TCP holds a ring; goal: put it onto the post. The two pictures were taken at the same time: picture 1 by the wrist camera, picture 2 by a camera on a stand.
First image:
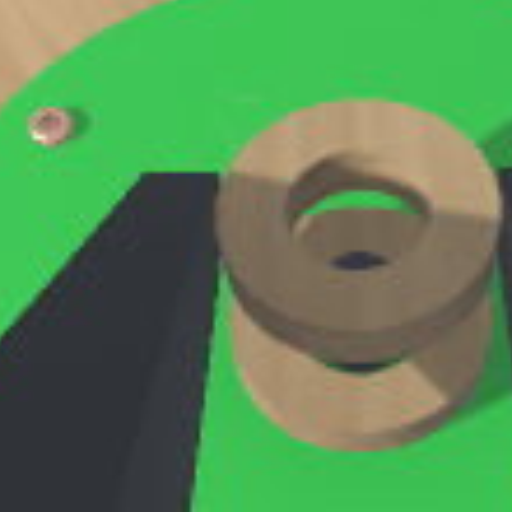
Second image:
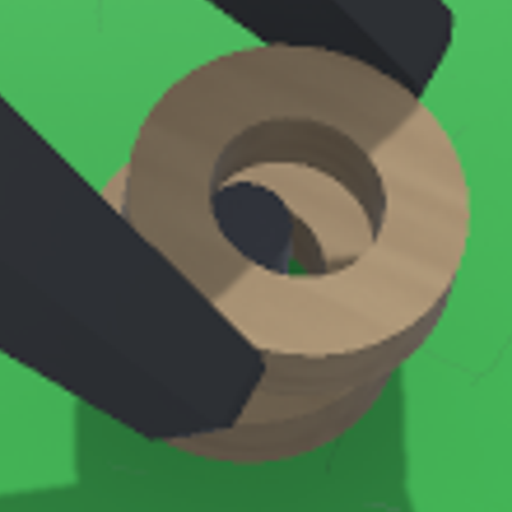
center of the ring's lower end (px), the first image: (360, 247)
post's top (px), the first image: (359, 284)
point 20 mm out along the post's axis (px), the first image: (357, 194)
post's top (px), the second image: (245, 224)
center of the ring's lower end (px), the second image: (287, 240)
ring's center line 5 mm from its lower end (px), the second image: (293, 212)
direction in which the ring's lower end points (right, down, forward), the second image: [0.01, 0.61, 0.79]
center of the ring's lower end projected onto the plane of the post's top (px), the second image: (286, 246)
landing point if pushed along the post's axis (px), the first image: (360, 251)

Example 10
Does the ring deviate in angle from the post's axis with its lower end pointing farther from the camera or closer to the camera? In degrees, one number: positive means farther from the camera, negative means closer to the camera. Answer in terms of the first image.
-4

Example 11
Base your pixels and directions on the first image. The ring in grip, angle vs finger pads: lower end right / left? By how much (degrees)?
right, 1°

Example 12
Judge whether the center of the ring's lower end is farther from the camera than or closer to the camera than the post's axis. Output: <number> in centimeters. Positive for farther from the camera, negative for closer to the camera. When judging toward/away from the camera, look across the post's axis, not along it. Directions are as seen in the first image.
0.38

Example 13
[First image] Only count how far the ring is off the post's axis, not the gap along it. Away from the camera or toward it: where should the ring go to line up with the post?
Toward it

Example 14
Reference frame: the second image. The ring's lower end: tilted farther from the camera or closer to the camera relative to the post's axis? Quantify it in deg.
0°
